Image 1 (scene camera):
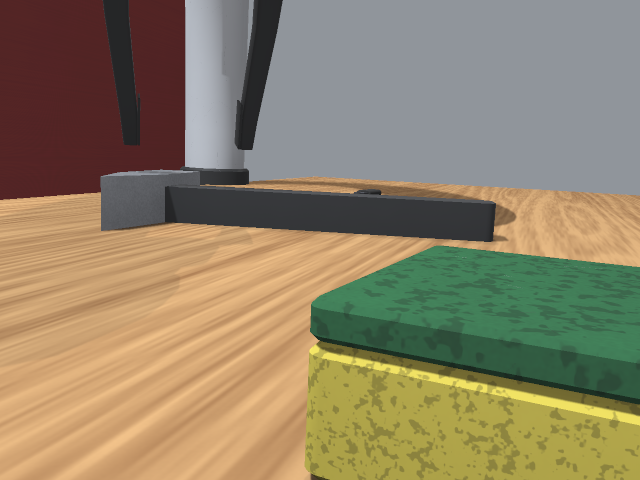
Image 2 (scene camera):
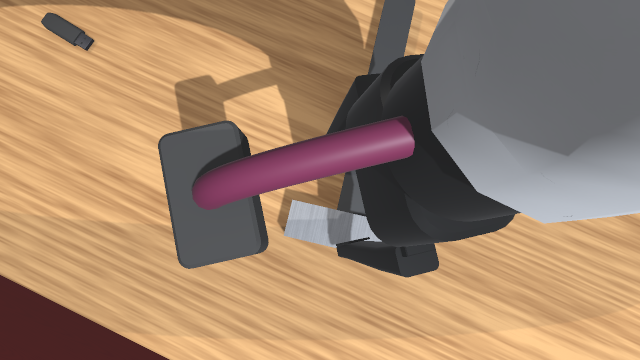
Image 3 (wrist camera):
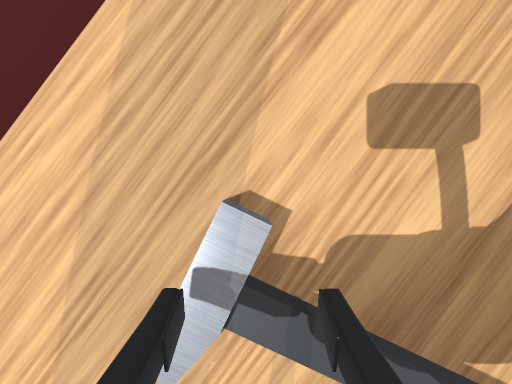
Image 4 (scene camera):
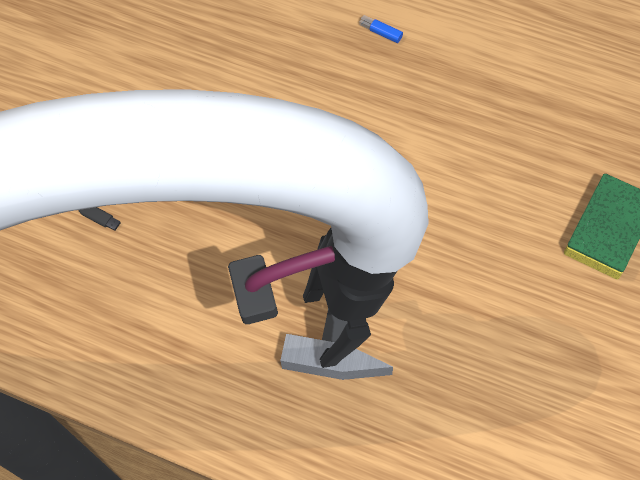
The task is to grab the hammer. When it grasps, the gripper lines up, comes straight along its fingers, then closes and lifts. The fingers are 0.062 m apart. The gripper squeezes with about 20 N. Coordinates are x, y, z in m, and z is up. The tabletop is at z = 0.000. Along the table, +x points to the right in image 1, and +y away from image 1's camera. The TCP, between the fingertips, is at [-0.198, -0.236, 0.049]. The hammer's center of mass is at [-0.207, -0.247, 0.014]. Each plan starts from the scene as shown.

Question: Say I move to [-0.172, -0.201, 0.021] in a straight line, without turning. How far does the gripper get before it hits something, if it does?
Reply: About 0.032 m

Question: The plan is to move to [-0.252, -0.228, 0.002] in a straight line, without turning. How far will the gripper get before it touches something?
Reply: About 0.039 m
